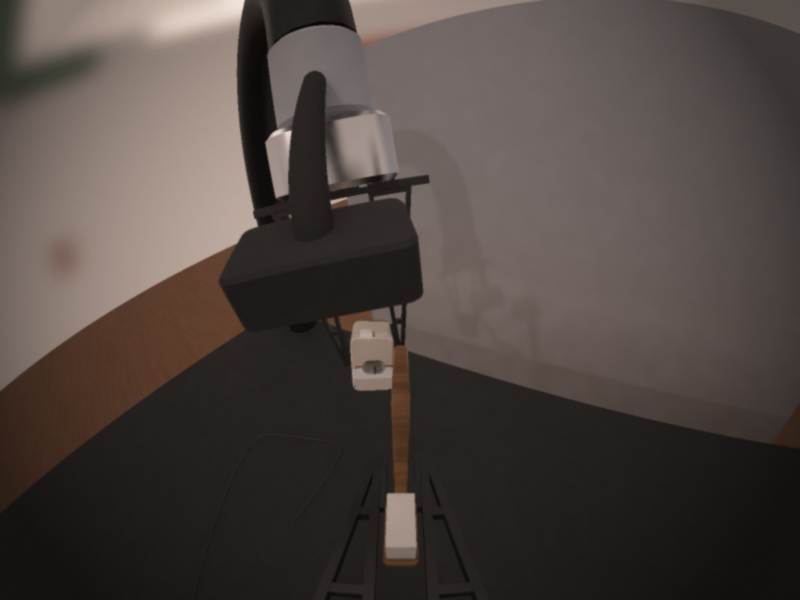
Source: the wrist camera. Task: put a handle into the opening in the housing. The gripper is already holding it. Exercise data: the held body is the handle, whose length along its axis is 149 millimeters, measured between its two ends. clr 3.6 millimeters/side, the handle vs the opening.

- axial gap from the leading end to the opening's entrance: 7.3 mm
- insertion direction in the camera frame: [-0.09, -0.21, 0.97]
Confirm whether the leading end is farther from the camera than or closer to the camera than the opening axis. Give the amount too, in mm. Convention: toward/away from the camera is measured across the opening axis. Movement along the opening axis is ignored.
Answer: 15.6 mm closer
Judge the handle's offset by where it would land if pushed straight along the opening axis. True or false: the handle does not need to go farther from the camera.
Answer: False
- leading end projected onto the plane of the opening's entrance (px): (399, 343)
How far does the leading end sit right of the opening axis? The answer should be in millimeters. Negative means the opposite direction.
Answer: 20.6
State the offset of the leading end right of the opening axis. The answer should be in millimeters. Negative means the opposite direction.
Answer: 20.6
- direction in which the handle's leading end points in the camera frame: [0.00, -0.34, 0.94]
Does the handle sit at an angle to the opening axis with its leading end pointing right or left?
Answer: right
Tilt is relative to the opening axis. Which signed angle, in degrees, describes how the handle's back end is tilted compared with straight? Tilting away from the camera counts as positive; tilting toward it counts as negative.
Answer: +6.9°
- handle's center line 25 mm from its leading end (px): (400, 366)
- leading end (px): (400, 346)
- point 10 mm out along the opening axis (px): (374, 373)
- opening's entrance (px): (373, 367)
